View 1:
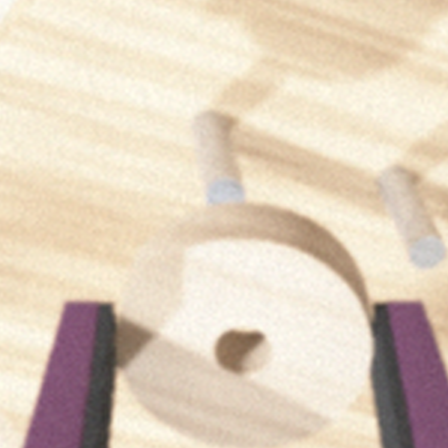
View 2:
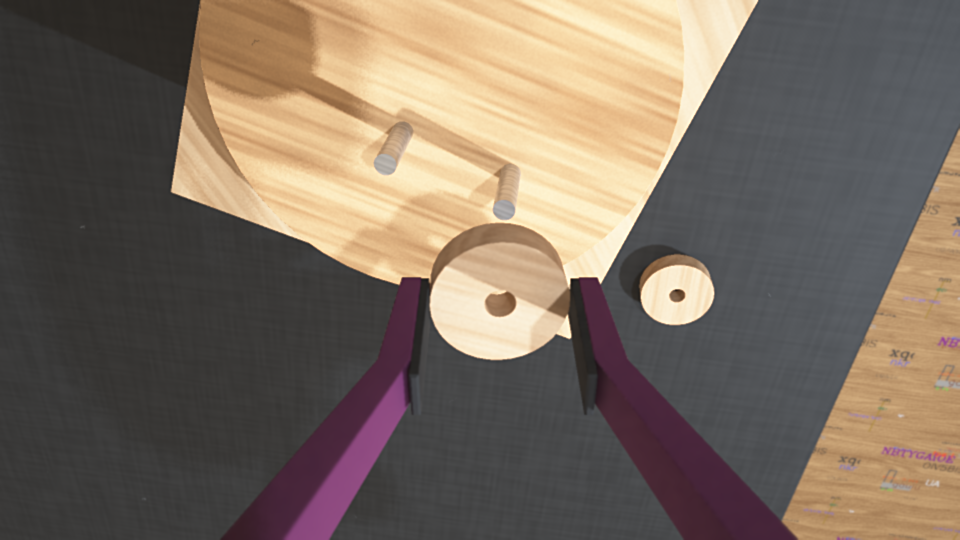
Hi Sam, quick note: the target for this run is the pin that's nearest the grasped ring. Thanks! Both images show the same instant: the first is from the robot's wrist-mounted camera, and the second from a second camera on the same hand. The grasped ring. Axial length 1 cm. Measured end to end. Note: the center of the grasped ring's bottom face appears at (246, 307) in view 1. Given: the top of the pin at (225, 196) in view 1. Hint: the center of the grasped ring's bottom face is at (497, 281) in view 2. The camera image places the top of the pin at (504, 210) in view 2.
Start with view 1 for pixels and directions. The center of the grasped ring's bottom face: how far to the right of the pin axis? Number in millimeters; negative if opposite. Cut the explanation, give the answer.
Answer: -0.7
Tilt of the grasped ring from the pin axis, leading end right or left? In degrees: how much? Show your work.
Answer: Leading end at (246, 307)
10 mm back along its center line: (242, 353)
If it were straight, that would be at (256, 352)
The difference has a component of 13.0 px left
At about 8.23 px/mm, that's 13.0 / 8.23 = 1.6 mm
Its back end leans asin(1.6 / 10) = 9° that way, so its leading end points right
So: 9° right
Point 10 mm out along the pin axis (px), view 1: (233, 229)
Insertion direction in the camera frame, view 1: [-0.10, -0.54, 0.84]
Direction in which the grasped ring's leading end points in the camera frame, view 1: [0.06, -0.54, 0.84]
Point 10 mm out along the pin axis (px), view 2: (500, 227)
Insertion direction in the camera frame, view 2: [0.10, -0.52, 0.84]
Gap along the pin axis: 33.1 mm
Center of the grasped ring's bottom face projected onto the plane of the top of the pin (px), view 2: (508, 216)
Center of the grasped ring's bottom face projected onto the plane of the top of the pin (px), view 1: (218, 186)
